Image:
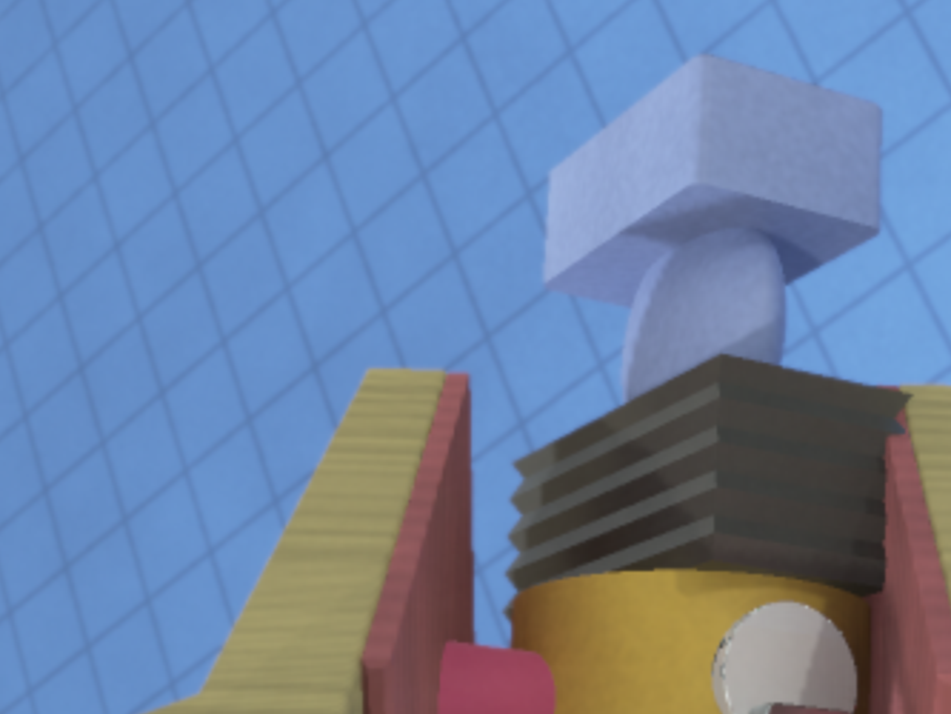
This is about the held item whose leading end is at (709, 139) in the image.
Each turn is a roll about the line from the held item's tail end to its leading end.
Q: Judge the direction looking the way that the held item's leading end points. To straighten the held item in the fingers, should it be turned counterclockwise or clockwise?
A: counterclockwise

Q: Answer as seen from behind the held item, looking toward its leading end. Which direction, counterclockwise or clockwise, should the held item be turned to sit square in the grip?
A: counterclockwise

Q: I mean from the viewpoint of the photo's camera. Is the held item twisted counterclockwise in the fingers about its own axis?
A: no
